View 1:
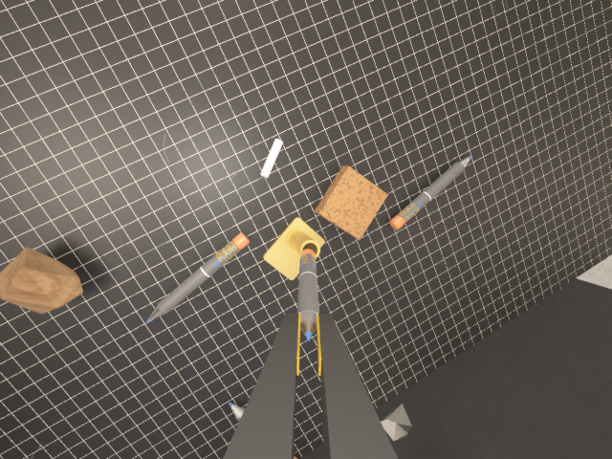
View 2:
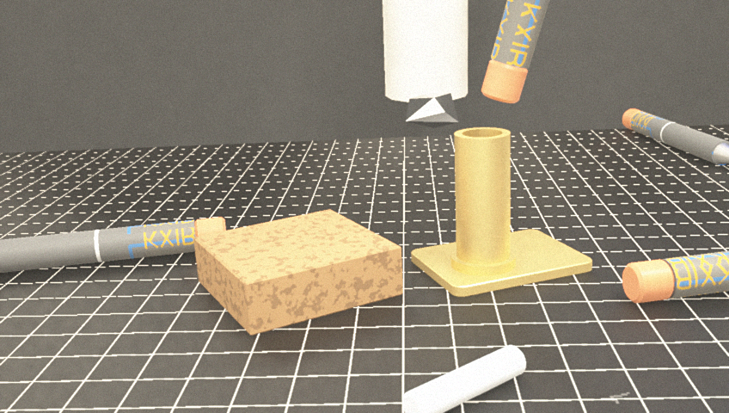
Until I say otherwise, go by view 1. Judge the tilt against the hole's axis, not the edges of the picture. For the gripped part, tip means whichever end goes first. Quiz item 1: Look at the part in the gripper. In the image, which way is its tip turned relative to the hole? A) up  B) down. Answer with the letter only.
A
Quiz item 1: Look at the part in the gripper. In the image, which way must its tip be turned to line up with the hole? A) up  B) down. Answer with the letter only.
B
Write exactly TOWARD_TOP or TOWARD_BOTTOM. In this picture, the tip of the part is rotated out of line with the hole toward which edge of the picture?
TOWARD_TOP
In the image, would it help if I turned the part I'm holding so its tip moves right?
No
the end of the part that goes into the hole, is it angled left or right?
right
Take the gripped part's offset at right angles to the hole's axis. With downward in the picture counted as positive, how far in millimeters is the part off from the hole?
+1.4 mm
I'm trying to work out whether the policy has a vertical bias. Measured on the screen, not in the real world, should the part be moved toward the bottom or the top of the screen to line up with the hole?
Top
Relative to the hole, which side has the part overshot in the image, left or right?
Left
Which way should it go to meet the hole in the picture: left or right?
Right
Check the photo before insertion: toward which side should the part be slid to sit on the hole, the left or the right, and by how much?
The right, 5.3 mm
